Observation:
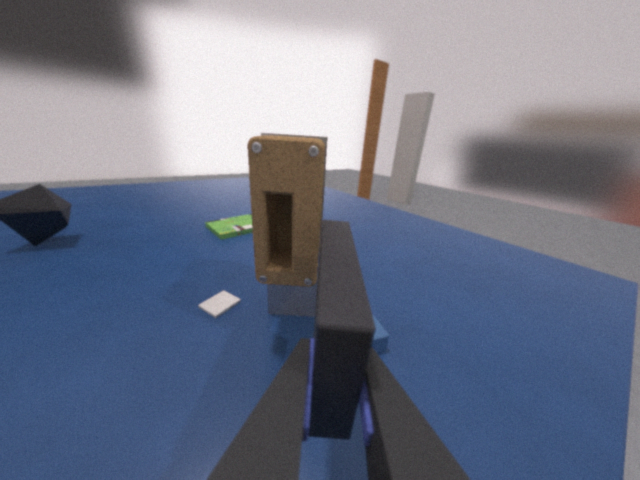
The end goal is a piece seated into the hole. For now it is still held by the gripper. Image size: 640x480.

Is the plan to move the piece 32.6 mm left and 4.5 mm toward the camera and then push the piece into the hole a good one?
Yes. It's already straight, so go ahead.
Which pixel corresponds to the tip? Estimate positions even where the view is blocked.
(331, 258)
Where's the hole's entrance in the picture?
(278, 234)
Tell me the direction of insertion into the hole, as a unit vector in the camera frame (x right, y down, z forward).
[0.02, -0.41, 0.91]
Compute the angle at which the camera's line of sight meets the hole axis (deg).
25
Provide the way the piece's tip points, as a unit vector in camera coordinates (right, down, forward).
[0.02, -0.41, 0.91]
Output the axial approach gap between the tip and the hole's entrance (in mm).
7.9
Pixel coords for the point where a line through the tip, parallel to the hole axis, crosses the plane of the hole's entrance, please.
(331, 252)
